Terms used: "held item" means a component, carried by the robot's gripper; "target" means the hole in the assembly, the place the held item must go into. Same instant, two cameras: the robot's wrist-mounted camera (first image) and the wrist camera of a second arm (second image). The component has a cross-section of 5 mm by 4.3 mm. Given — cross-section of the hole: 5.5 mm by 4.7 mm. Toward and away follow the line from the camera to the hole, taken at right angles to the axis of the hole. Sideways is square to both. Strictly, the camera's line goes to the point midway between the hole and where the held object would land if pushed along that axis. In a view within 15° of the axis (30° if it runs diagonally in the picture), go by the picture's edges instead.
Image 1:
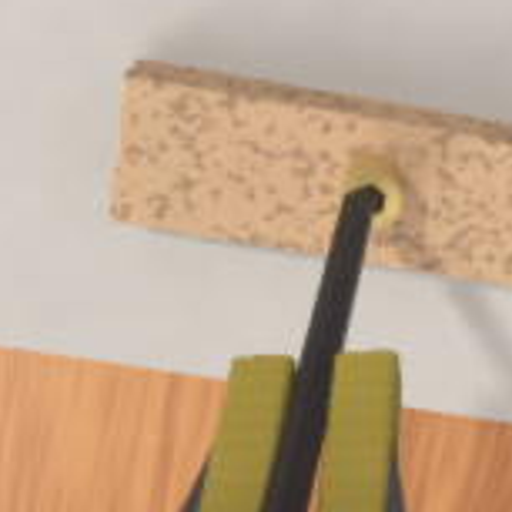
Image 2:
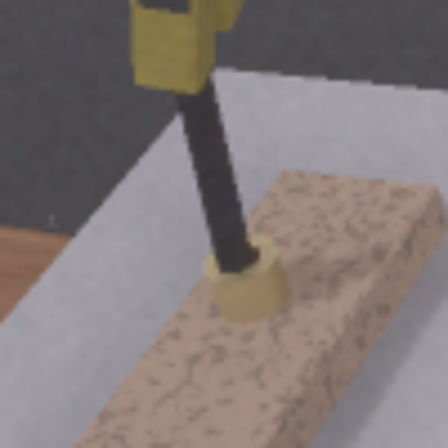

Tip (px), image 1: x=359, y=200
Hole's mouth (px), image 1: x=368, y=200
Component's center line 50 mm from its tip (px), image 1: x=298, y=452
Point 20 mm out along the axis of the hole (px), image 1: x=352, y=268
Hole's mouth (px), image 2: x=240, y=258
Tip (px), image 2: x=235, y=262
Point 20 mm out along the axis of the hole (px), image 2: x=196, y=136
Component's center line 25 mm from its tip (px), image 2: x=200, y=112
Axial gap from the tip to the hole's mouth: 0.4 mm
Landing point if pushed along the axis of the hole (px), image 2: x=235, y=265
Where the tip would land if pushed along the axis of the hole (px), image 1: x=360, y=199
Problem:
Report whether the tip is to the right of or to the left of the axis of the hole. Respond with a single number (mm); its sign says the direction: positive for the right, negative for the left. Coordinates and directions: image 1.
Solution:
-1.2
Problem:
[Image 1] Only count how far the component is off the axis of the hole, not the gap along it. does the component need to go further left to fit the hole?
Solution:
no
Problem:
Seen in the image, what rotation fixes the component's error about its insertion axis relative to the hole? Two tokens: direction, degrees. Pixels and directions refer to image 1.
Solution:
clockwise 11
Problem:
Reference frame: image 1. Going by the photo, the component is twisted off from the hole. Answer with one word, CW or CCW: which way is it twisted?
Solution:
CCW
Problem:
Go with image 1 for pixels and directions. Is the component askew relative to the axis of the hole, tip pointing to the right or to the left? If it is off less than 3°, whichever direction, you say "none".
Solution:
none
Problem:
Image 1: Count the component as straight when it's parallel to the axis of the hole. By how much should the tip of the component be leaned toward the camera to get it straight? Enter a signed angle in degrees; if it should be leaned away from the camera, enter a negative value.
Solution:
-7°
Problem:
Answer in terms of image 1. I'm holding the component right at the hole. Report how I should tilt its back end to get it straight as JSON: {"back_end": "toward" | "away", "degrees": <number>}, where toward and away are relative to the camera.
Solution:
{"back_end": "toward", "degrees": 7}
